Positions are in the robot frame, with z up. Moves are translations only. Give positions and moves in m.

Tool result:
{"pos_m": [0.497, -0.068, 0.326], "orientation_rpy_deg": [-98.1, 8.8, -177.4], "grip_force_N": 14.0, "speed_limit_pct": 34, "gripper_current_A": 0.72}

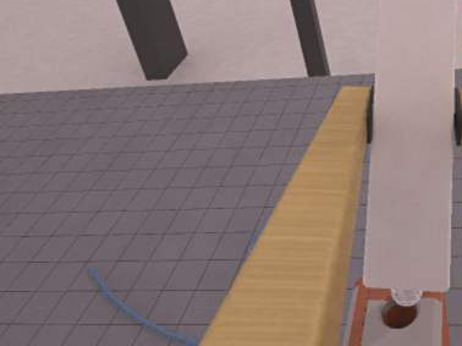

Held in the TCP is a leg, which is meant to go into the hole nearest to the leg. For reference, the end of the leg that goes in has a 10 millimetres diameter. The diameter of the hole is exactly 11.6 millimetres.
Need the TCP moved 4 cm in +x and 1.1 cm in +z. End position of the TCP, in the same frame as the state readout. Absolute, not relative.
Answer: [0.537, -0.068, 0.337]
